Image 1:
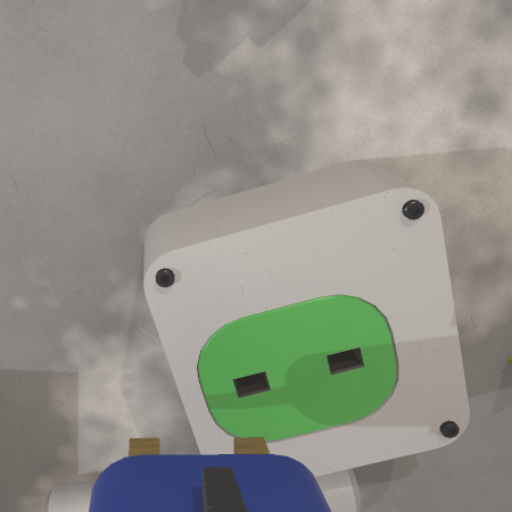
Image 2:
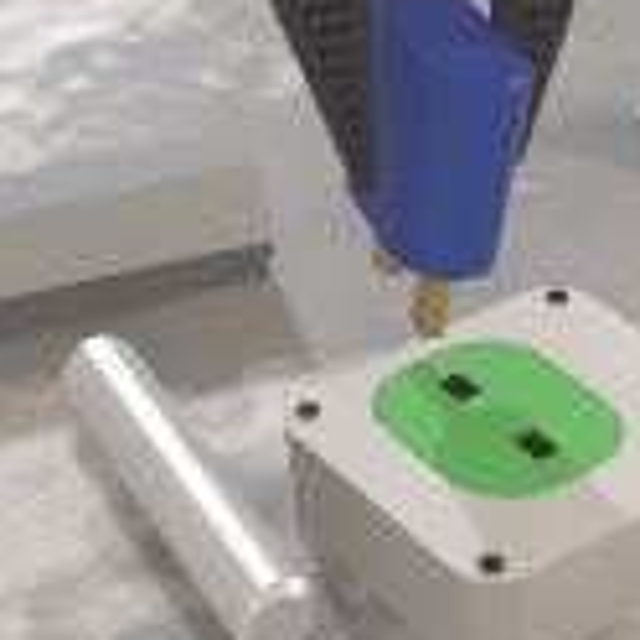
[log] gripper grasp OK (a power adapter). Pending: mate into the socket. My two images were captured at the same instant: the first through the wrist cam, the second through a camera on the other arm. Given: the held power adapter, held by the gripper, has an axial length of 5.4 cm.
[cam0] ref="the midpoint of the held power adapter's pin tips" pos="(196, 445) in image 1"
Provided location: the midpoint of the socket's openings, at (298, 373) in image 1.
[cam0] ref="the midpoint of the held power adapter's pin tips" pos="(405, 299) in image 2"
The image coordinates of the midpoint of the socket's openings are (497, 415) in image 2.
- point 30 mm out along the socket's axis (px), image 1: (349, 492)
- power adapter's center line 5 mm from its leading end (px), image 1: (198, 461)
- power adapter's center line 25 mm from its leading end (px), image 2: (425, 179)
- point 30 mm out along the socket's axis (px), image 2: (496, 274)
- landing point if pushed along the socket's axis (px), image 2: (407, 352)
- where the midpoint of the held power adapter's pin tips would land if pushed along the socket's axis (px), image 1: (191, 403)

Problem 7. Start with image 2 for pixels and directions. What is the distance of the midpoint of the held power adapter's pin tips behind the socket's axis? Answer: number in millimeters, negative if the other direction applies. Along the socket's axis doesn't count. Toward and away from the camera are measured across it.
20.1

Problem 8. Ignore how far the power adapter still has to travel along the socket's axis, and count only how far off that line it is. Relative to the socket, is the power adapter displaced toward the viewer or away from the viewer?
Away from the viewer

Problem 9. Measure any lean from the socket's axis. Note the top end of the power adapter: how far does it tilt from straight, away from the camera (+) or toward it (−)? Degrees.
3°

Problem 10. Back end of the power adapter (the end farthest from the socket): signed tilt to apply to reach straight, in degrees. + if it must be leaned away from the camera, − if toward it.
-3°

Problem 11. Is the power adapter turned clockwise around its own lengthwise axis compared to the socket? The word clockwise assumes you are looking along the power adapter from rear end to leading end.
yes

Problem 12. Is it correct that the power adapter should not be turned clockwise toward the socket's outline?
Yes

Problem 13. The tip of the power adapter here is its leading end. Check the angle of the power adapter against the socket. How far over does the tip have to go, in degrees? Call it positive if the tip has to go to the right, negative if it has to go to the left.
+11°

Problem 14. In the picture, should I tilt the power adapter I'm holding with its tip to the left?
No

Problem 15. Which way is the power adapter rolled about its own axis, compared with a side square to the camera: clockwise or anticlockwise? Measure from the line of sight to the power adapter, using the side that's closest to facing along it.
anticlockwise

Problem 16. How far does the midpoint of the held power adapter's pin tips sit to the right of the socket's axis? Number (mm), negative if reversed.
-16.1

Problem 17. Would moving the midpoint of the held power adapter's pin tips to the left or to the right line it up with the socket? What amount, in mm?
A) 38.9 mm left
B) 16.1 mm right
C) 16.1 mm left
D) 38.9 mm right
B

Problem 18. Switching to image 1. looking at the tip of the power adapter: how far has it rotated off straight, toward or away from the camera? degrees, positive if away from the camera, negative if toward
+11°

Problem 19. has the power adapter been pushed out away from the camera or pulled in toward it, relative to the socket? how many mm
pushed out away from the camera, 1.7 mm

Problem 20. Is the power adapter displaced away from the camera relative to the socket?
Yes
